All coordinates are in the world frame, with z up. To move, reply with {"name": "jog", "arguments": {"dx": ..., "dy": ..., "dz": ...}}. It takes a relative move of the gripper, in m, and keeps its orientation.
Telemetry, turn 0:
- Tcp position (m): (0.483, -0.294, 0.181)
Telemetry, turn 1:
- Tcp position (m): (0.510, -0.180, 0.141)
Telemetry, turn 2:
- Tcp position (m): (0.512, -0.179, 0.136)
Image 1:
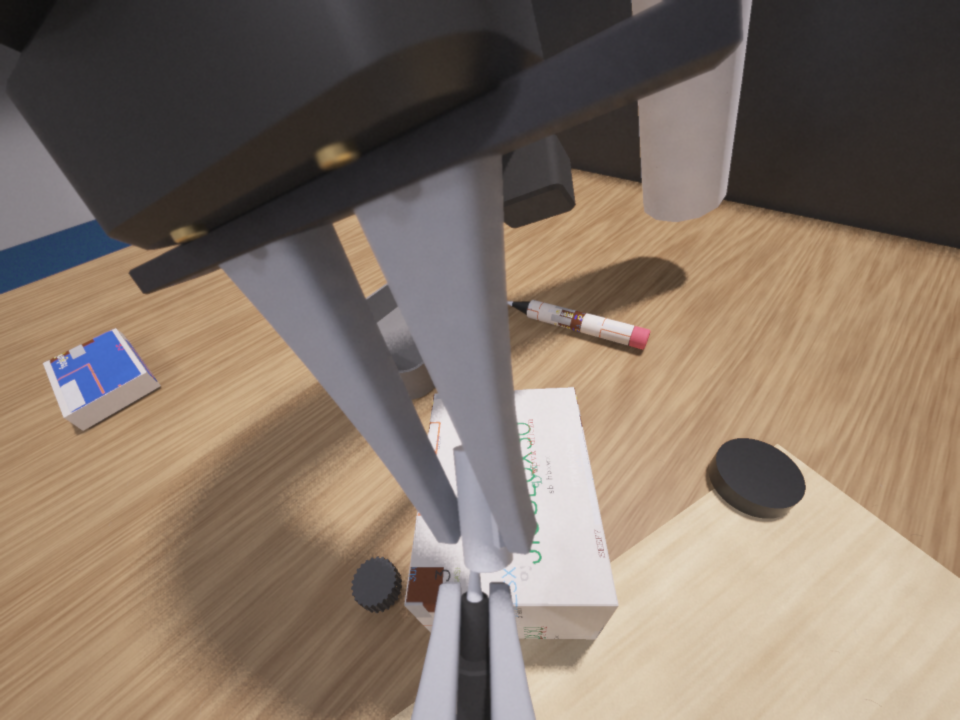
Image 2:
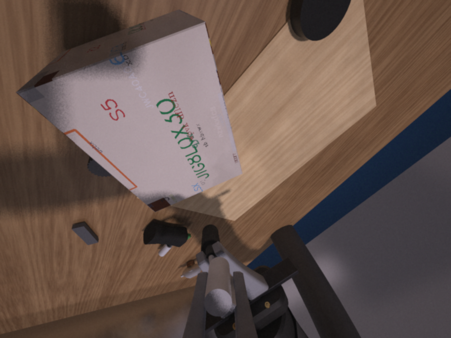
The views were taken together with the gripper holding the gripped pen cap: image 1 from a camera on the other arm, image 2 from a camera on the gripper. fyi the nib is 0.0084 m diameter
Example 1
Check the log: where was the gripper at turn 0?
(0.483, -0.294, 0.181)
